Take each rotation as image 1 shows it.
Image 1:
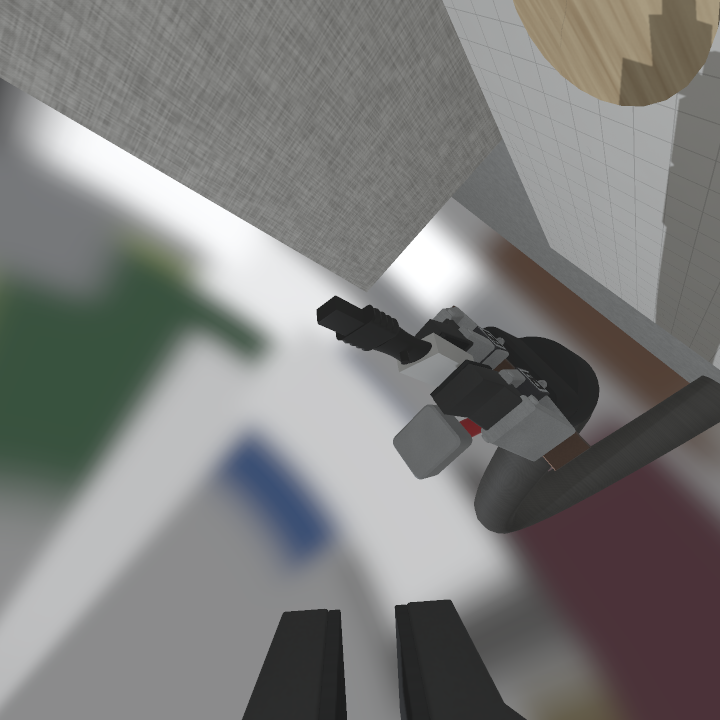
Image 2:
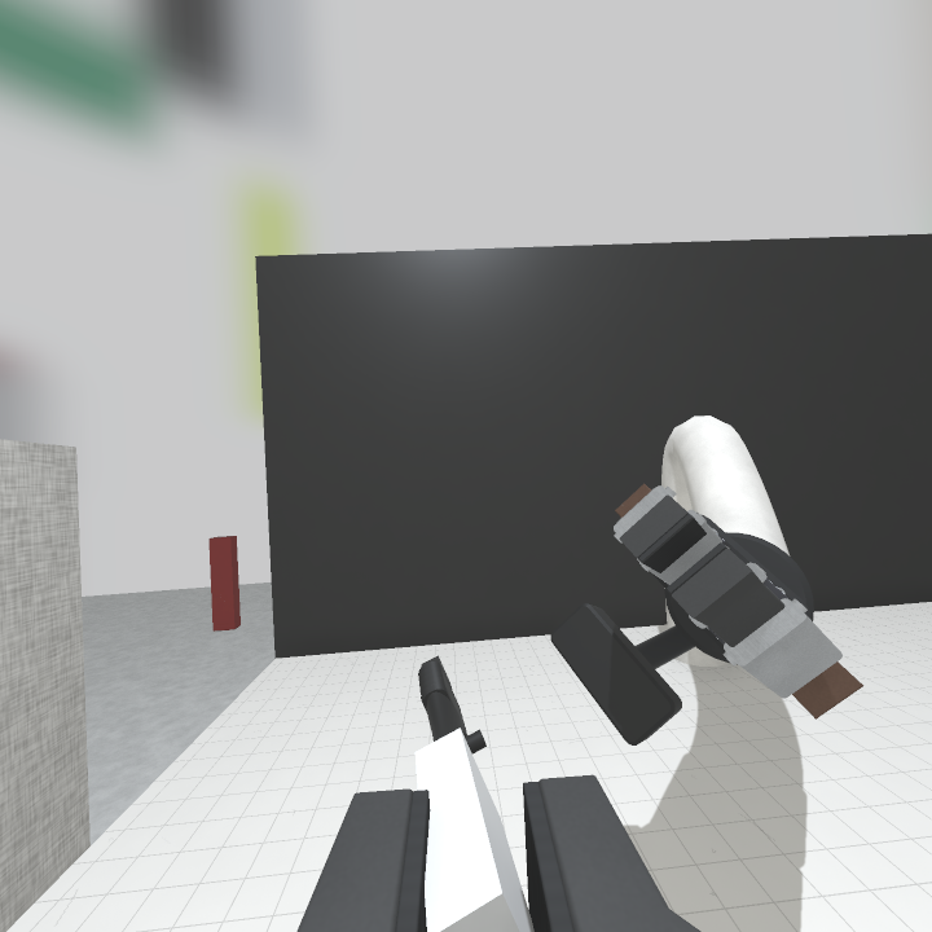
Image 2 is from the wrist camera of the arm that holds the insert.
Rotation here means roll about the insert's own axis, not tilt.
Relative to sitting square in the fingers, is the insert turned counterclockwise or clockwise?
Clockwise
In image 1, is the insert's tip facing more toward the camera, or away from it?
Toward
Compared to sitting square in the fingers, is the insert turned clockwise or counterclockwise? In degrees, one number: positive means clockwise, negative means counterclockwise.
20
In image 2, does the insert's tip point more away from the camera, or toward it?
Away
